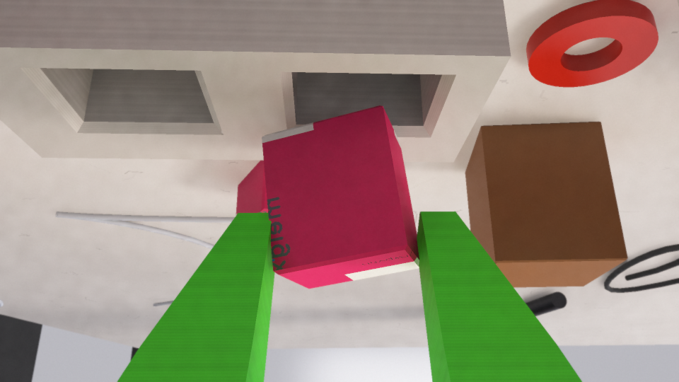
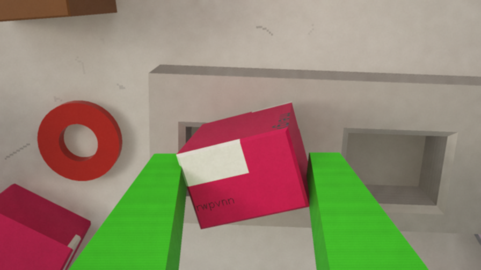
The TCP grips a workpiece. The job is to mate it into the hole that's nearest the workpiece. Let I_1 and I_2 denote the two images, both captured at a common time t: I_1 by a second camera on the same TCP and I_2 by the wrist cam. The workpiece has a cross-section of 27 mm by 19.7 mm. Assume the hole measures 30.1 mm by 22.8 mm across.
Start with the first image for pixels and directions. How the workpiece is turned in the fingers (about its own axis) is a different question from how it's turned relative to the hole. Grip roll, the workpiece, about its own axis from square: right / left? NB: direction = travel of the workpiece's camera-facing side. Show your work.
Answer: Across its leading end, its midline runs from (281, 150) to (388, 124)
Square in the fingers, that would run from (277, 144) to (389, 130)
So it's rolled about 16° left
=> Left
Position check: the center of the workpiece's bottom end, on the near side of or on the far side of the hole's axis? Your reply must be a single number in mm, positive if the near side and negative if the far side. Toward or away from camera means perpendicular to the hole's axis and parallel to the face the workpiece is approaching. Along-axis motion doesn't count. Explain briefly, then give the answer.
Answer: The first image: leading end at (333, 137), hole at (363, 108)
The second image: leading end at (255, 144), hole at (234, 166)
Let g be the gap along the axis, d the offset away from the first image's camera, and s the offset to the right in the first image
s ≈ -6.6 mm
In the first image it looks 6.4 mm out along the axis: 0.87 g + 0.5 d + 0.02 s = 6.4
In the second image it looks -6.9 mm out along the axis: 0.33 g - 0.94 d + 0.08 s = -6.9
Solving: g = 3.0 mm, d = 7.8 mm
=> -7.8
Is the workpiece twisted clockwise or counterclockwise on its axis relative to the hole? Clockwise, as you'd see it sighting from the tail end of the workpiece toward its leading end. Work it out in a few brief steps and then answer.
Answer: Across its leading end, its midline runs from (281, 150) to (388, 124)
Matched to the hole, that would run from (277, 143) to (389, 132)
So it's rolled about 18° counterclockwise
=> Counterclockwise
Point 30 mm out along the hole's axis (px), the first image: (366, 242)
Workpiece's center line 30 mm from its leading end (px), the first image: (351, 266)
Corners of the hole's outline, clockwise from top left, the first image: (291, 77), (443, 80), (423, 133), (295, 131)
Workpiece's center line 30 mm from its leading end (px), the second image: (242, 180)
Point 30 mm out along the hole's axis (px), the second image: (231, 207)
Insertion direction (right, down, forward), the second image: [0.01, -0.27, 0.96]
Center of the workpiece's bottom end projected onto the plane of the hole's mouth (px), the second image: (255, 141)
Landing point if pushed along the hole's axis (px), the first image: (333, 125)
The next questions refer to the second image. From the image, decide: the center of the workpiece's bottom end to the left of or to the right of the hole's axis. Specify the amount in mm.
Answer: Right, 6.5 mm
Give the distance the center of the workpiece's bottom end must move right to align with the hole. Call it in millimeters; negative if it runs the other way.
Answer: -6.5
